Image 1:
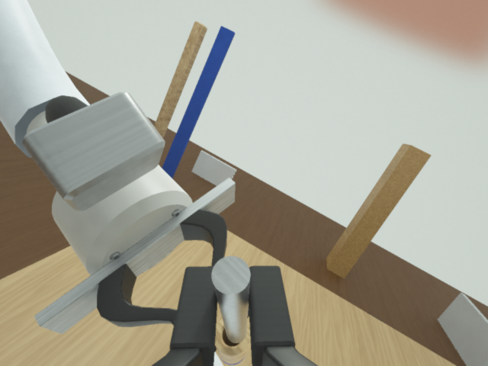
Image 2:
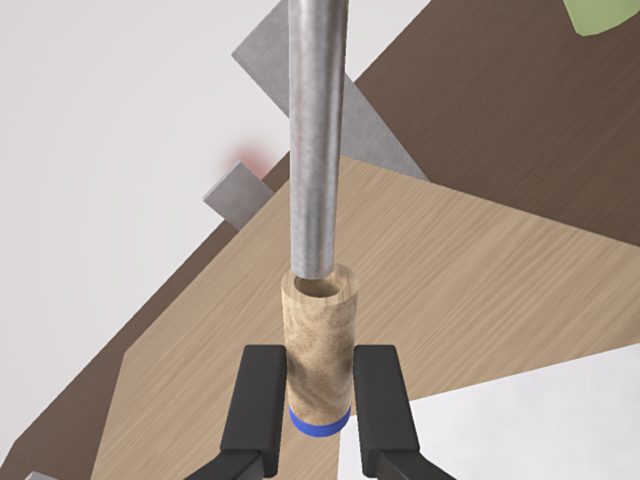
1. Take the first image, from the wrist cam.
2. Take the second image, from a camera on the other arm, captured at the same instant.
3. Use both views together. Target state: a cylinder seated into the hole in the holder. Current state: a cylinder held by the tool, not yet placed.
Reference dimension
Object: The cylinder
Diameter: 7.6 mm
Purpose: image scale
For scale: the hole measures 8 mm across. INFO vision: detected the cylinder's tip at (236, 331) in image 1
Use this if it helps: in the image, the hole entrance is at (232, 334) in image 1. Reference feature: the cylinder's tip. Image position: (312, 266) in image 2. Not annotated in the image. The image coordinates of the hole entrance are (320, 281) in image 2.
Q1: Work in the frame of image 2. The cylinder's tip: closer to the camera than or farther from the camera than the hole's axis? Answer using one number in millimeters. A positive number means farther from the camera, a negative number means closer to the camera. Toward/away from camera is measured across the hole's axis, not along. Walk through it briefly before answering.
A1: Tip at (312, 266), hole at (320, 281)
Gap along the axis ≈ 2.7 mm
Pushed straight in, it lands at (312, 279)
Its miss has a component of 2.3 px farther from the camera
Scale that way ≈ 3.22 px/mm
Offset = 2.3 / 3.22 = 0.7 mm
Answer: 0.7

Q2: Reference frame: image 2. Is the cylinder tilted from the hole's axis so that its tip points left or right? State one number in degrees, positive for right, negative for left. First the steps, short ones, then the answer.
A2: Tip at (312, 266)
30 mm back along its center line: (316, 88)
If it were straight, that would be at (310, 88)
The difference has a component of 6.5 px right
At about 7.16 px/mm, that's 6.5 / 7.16 = 0.9 mm
Its back end leans asin(0.9 / 30) = 2° that way, so its tip points left
Answer: -2

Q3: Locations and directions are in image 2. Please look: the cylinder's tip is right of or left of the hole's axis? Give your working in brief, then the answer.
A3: Tip at (312, 266), hole at (320, 281)
Gap along the axis ≈ 2.7 mm
Pushed straight in, it lands at (312, 279)
Its miss has a component of 7.7 px left
Scale that way ≈ 5.5 px/mm
Offset = 7.7 / 5.5 = 1.4 mm
Answer: Left
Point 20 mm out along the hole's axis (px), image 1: (232, 323)
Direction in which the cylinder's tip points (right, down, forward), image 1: [-0.01, 0.59, 0.81]
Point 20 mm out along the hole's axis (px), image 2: (320, 176)
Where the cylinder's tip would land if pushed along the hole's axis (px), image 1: (236, 333)

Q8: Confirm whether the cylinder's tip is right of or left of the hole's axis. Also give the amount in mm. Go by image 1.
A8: Right, 1.5 mm

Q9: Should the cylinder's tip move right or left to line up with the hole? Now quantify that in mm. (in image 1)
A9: Left, 1.5 mm
